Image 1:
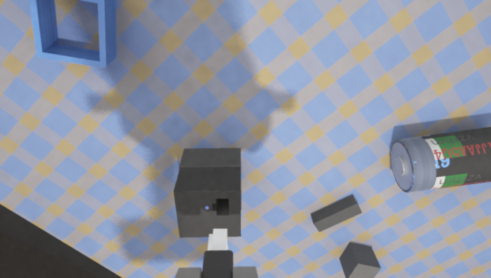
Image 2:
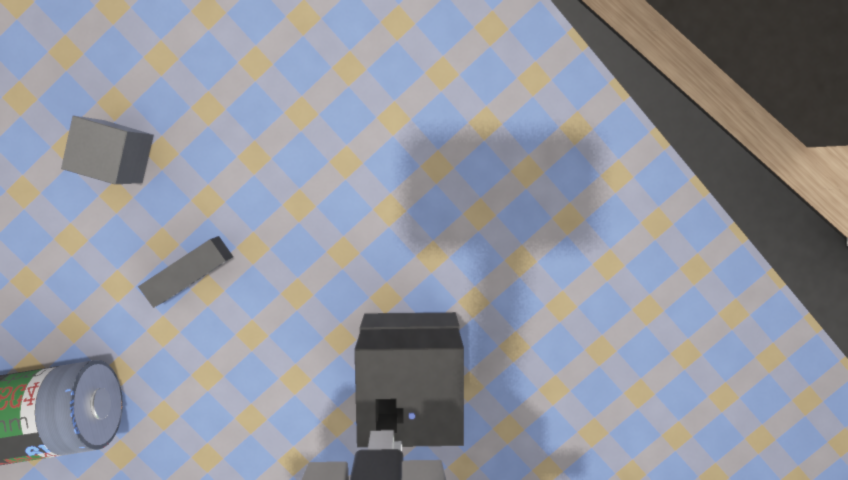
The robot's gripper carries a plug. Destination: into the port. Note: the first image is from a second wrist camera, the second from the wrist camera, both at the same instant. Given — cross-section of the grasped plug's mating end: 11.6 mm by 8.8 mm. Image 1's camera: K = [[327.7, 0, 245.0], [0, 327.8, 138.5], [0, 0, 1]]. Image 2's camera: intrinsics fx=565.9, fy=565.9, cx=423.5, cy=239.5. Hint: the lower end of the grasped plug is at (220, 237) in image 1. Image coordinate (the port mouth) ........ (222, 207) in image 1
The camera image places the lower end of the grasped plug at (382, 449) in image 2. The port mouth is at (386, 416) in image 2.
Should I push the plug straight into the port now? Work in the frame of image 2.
Yes. It's lined up and straight, so slide it straight in.
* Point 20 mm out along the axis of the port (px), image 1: (220, 234)
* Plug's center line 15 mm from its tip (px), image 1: (219, 262)
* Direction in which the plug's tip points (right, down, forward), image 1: [-0.02, -0.49, 0.87]
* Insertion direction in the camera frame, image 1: [-0.02, -0.49, 0.87]
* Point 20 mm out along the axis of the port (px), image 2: (382, 445)
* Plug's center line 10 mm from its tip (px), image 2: (380, 467)
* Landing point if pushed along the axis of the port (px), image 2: (386, 416)
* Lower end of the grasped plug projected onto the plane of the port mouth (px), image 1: (222, 207)
